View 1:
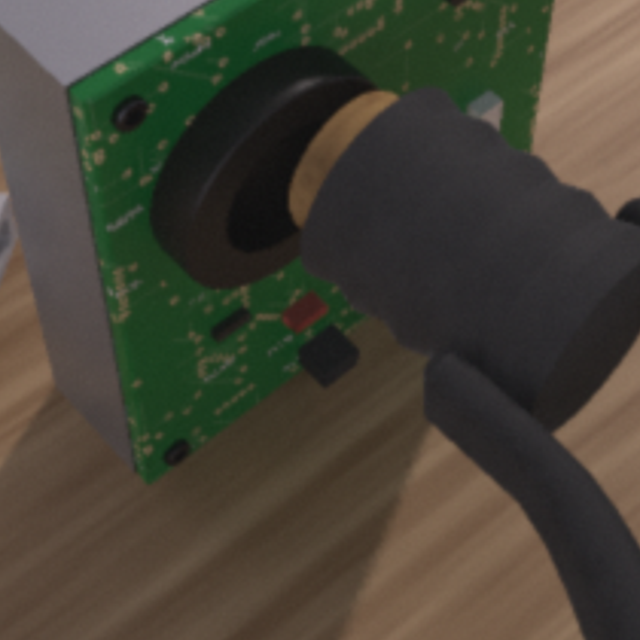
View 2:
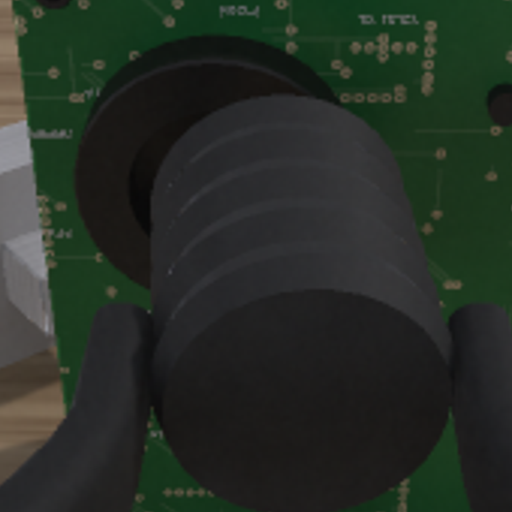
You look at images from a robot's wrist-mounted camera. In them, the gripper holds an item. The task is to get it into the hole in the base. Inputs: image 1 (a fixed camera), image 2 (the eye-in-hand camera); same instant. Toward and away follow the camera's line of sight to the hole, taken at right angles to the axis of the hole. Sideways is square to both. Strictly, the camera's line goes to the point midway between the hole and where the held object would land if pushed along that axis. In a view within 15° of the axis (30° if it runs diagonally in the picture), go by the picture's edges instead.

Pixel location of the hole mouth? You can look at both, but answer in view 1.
(290, 186)

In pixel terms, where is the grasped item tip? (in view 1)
(342, 157)

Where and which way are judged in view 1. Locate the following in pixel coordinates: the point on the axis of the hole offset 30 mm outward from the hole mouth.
(444, 326)

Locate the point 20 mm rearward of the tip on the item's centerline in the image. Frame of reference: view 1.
(454, 239)

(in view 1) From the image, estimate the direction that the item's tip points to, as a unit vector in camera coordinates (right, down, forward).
[-0.74, -0.53, 0.41]

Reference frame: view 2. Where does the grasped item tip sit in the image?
(274, 183)

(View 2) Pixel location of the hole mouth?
(216, 192)

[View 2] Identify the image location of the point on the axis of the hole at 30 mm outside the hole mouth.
(202, 331)

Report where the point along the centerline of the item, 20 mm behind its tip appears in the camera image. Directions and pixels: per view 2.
(287, 272)

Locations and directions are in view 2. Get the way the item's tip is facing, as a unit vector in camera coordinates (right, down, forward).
[-0.09, -0.57, 0.82]

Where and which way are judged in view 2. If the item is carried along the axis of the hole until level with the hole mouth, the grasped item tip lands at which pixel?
(274, 174)

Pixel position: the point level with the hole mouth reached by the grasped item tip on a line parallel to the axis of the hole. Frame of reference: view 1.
(331, 147)

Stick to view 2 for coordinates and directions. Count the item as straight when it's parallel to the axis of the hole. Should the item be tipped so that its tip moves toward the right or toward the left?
Its tip should move toward the right.

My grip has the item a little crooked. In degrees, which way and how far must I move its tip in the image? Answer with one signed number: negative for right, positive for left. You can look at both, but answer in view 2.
-5°

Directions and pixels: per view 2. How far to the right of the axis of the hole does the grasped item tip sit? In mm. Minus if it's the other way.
7.1

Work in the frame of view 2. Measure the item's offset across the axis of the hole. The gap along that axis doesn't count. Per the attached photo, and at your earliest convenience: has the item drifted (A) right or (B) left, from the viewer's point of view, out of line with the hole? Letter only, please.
A

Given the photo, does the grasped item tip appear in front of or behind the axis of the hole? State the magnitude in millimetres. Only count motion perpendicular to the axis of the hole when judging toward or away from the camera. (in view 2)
3.2 mm in front

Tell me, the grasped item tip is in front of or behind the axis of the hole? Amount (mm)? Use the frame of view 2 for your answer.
3.2 mm in front

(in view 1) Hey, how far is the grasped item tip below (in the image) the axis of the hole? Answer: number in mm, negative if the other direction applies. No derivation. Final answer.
-7.7
